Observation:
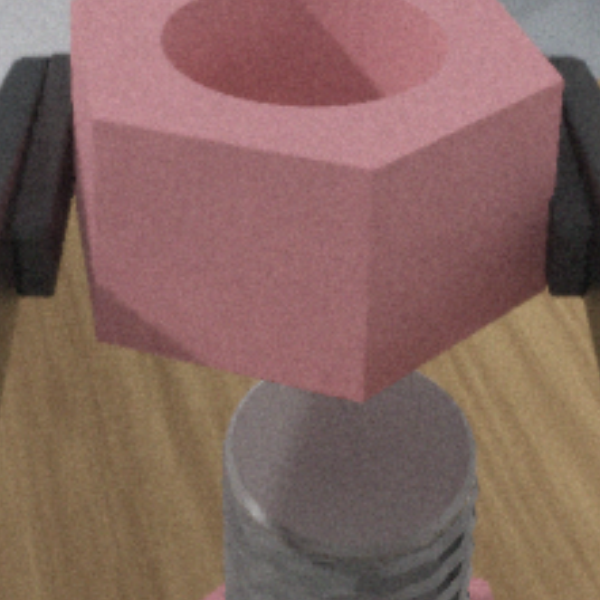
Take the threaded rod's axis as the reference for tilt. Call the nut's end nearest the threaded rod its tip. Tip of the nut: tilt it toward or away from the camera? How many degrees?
Away, 8.2°

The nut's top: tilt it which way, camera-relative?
Toward the camera.

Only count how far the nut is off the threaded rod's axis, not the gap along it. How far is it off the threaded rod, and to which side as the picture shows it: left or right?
3 mm to the left

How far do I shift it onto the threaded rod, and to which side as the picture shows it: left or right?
3 mm to the right

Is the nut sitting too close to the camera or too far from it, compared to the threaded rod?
Too far
